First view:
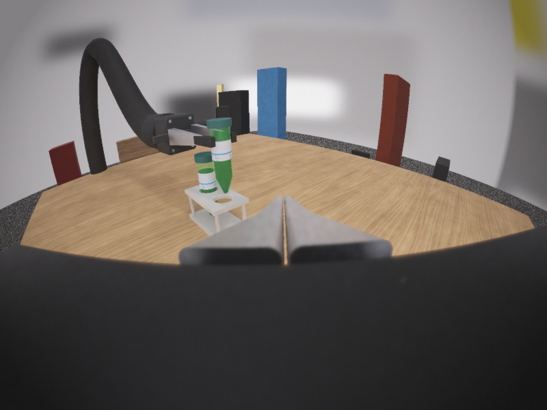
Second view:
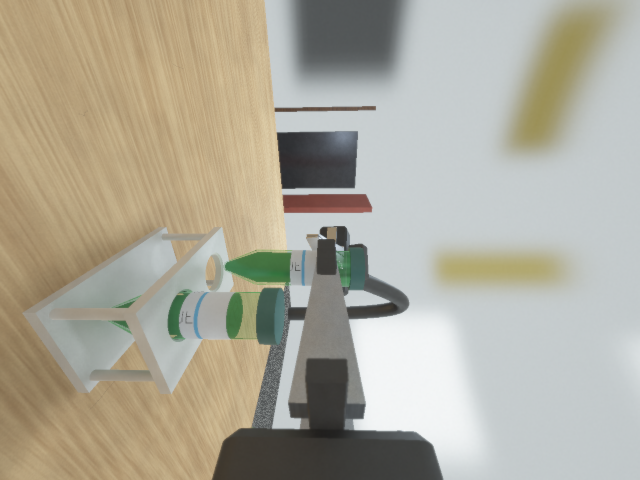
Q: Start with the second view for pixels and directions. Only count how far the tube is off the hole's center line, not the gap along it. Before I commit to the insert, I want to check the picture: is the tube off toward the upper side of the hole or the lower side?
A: It's off toward the upper side in the picture.
